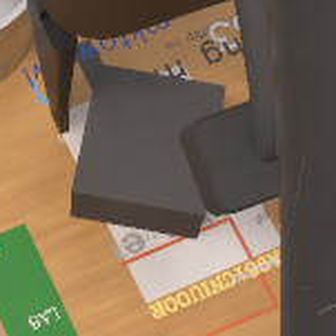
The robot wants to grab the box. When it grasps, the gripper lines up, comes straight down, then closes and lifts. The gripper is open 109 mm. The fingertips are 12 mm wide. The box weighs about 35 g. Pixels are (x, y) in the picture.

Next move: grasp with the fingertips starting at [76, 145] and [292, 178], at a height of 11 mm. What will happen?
It's held firmly, and lifts cleanly.
